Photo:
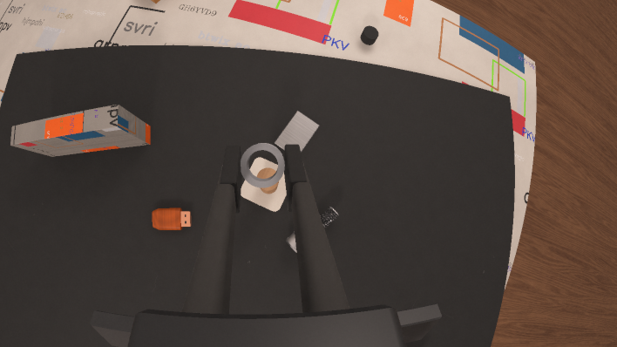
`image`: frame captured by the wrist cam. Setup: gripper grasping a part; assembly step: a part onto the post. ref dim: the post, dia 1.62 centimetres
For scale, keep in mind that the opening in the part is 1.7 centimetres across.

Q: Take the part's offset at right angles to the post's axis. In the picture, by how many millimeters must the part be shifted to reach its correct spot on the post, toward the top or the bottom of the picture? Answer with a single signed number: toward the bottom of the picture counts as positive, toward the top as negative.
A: +4.9 mm

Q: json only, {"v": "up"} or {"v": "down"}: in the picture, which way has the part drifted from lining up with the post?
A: {"v": "up"}

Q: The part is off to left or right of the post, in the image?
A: Left

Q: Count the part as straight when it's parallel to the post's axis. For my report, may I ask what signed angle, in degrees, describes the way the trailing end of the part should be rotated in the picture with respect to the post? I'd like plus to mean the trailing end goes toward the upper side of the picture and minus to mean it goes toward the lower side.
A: +14°
